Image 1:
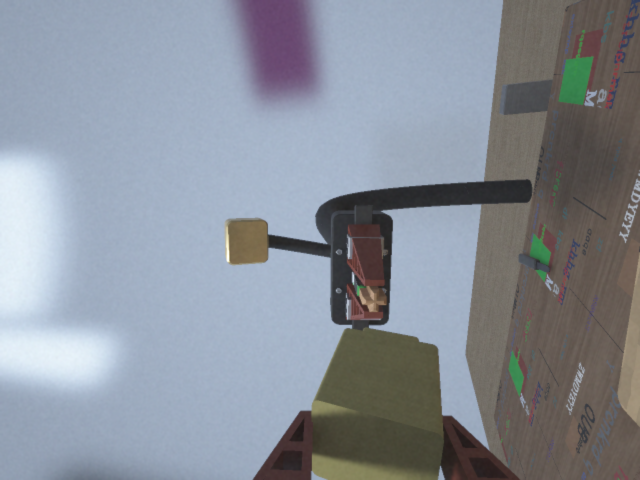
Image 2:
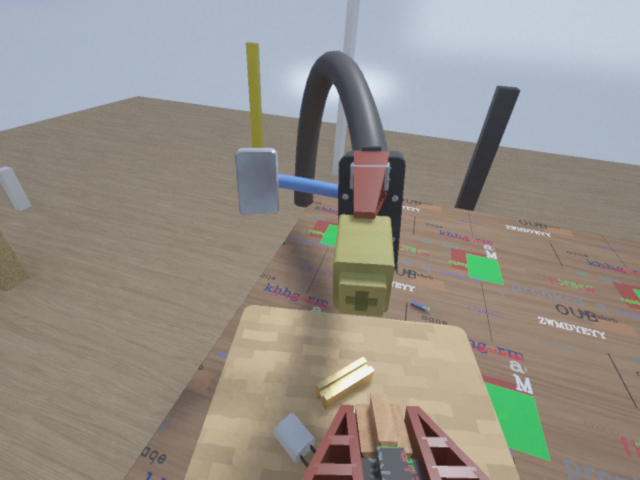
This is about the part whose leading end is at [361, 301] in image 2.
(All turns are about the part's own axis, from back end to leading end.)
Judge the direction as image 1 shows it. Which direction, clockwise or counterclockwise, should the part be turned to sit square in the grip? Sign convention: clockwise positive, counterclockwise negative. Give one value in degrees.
1

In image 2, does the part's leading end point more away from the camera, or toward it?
Toward
